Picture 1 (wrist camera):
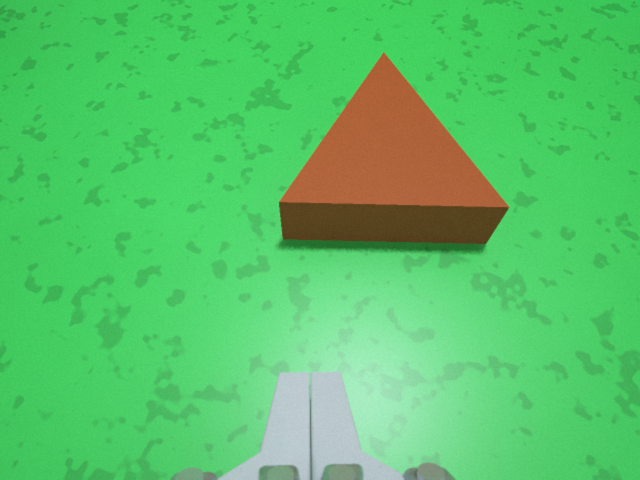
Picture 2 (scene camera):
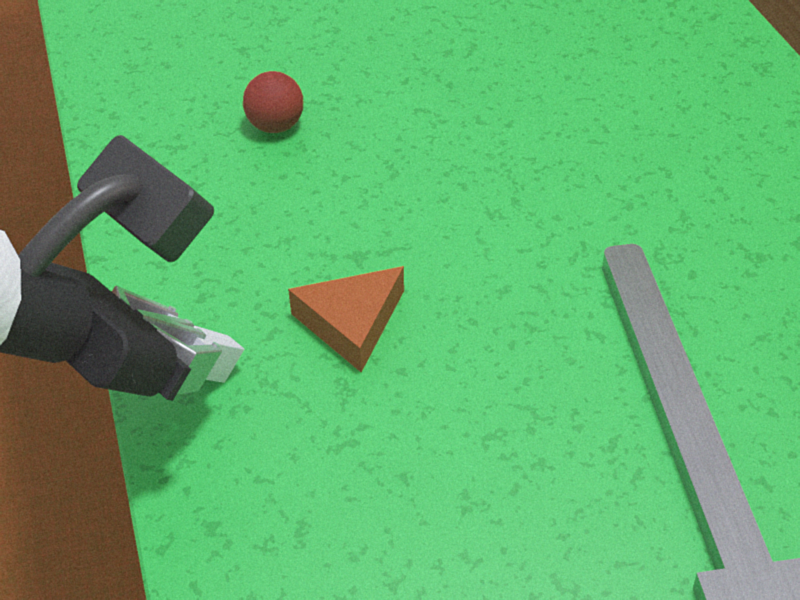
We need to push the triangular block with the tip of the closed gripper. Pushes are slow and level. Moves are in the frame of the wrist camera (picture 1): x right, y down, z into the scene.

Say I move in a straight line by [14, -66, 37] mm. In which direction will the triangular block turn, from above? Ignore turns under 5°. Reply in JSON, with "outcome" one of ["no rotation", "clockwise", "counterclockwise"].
{"outcome": "clockwise"}

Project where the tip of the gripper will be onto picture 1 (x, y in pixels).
[354, 177]

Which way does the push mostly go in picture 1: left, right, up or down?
up

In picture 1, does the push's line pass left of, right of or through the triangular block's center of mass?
Left of it
